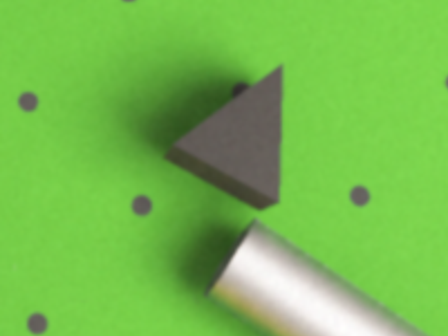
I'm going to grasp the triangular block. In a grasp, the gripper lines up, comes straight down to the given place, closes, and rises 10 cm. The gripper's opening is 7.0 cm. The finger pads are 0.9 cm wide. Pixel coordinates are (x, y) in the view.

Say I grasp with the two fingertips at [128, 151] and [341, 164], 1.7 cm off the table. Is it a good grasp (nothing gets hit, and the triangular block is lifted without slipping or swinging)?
Yes.
